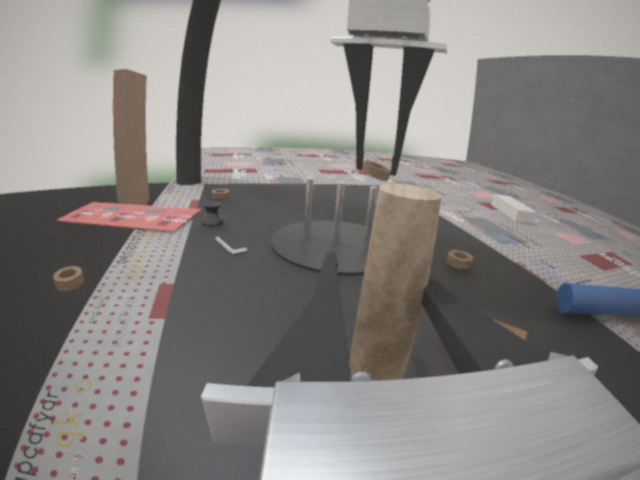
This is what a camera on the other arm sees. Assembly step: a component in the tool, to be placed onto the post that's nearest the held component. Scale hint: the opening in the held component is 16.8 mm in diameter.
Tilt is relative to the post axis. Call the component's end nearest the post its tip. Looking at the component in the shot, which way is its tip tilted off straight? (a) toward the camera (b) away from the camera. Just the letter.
b
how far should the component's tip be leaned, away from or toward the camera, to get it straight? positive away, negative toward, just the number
-4°
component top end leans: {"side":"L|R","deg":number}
{"side":"R","deg":16}
